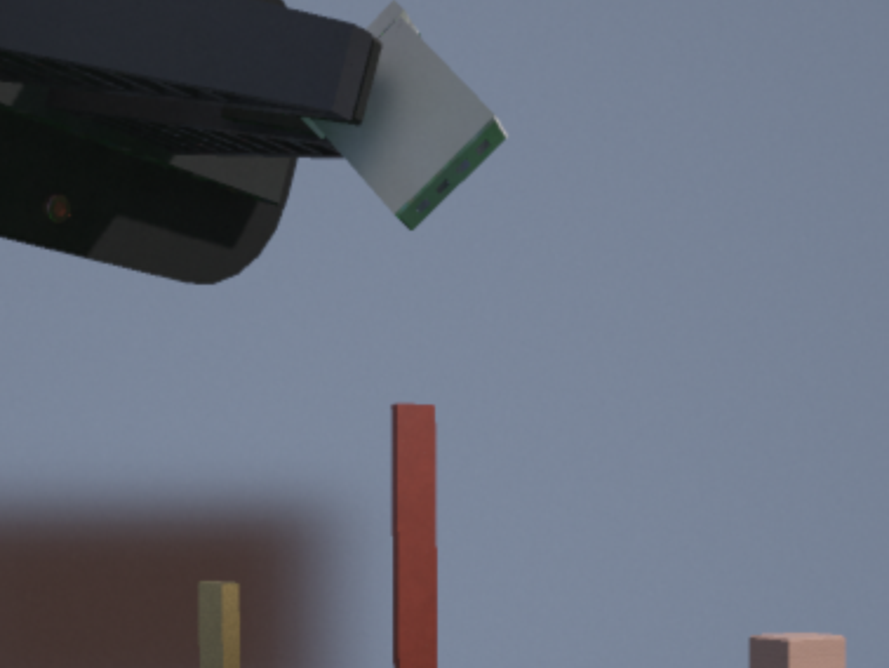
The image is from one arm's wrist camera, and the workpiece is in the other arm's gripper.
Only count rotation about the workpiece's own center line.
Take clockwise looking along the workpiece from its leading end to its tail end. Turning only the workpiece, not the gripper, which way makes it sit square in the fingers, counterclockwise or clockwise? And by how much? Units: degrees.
14° counterclockwise

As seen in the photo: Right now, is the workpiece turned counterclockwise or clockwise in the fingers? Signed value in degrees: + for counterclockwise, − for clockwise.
-14

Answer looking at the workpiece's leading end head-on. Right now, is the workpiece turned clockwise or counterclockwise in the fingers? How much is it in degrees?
14° clockwise

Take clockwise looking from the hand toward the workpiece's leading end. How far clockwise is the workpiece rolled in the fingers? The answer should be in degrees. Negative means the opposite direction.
-14
